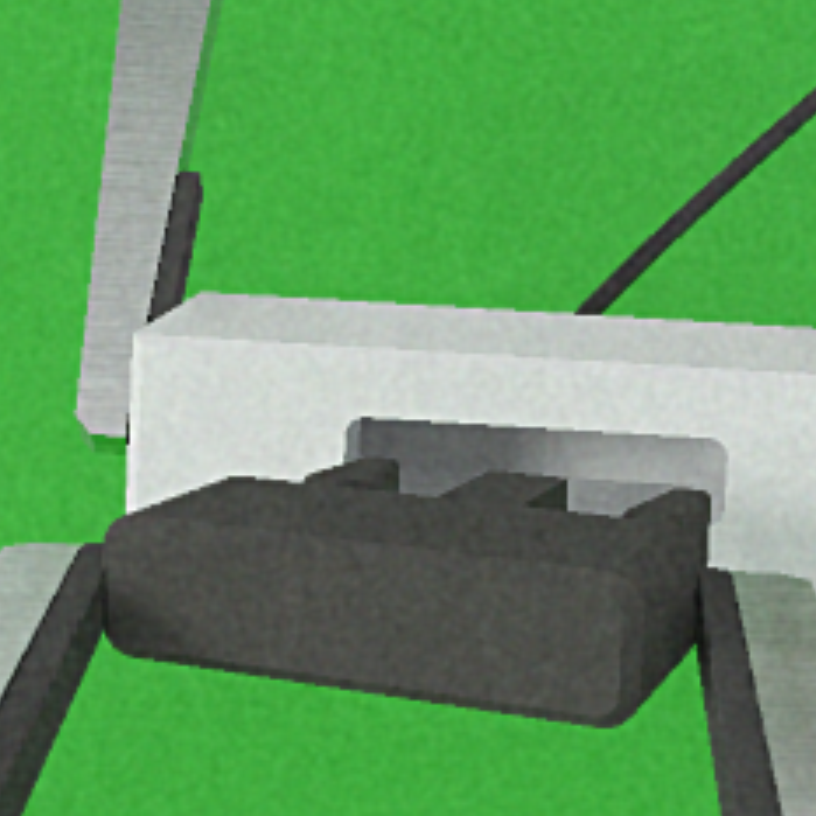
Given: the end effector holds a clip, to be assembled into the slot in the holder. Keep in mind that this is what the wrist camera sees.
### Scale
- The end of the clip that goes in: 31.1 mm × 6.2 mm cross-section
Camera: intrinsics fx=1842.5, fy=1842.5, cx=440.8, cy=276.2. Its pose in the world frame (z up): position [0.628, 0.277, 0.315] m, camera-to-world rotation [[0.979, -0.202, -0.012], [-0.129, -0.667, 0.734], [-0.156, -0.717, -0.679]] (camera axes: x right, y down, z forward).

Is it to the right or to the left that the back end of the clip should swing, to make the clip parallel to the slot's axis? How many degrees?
19° right

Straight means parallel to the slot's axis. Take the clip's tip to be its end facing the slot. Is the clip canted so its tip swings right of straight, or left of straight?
Right

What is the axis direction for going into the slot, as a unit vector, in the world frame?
[0.04, 0.79, -0.62]

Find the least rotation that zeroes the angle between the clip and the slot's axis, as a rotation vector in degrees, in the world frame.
[5, 11, 14]

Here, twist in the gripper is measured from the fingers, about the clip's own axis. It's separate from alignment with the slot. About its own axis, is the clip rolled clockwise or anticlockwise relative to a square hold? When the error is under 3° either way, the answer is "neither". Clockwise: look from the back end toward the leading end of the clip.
neither

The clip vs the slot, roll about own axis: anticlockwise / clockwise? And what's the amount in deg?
1° anticlockwise
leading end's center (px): (529, 512)
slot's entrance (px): (534, 472)
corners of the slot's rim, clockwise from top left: (346, 415), (729, 439), (722, 528), (341, 504)
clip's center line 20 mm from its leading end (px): (436, 568)
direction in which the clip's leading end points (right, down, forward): [0.36, -0.07, 0.93]

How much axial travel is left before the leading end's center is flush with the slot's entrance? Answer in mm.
Unclear from nearly end-on: probably 9 to 26 mm. A side view would settle it.
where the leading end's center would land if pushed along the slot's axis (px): (527, 471)
